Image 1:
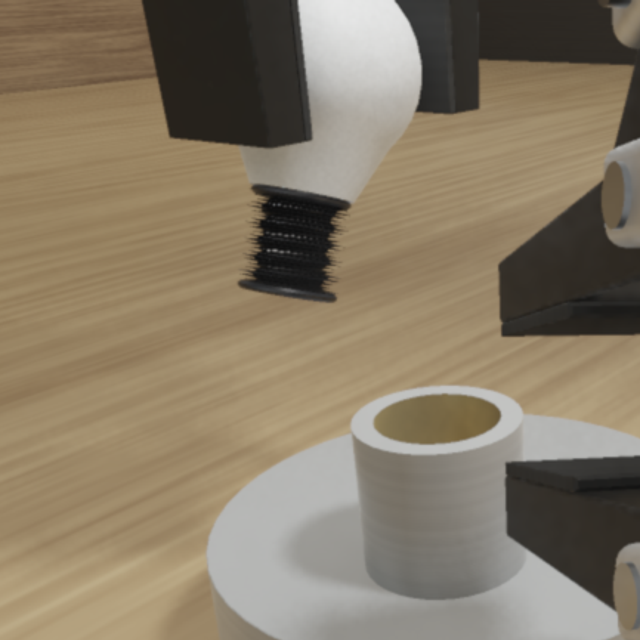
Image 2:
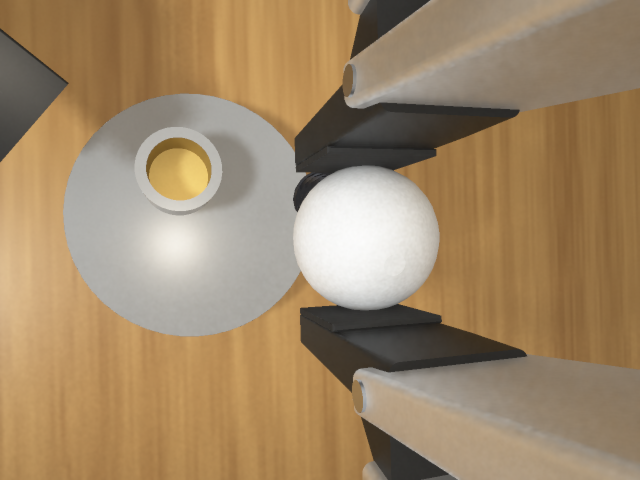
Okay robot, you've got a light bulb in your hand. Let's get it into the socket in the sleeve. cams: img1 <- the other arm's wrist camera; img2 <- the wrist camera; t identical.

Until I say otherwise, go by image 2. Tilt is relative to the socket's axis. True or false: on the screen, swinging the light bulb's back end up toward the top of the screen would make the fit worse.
False

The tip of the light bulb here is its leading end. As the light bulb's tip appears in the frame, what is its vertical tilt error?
Tip tilted up
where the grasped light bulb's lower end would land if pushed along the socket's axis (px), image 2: (311, 199)
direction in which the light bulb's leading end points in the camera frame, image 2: [-0.28, -0.33, 0.90]
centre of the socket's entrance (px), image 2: (179, 168)
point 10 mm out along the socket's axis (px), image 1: (433, 352)
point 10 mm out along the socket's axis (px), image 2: (179, 163)
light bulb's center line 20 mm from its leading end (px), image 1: (305, 175)

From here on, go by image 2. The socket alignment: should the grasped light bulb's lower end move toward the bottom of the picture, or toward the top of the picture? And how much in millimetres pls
8.0 mm up

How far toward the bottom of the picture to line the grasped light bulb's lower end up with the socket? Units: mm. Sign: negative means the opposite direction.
-8.0
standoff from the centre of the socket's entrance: 9.9 mm
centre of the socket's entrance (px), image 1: (437, 417)
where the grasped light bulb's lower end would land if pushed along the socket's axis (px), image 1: (294, 350)
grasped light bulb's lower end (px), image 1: (287, 295)
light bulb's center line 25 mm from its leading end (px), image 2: (348, 222)
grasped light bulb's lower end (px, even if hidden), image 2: (320, 196)
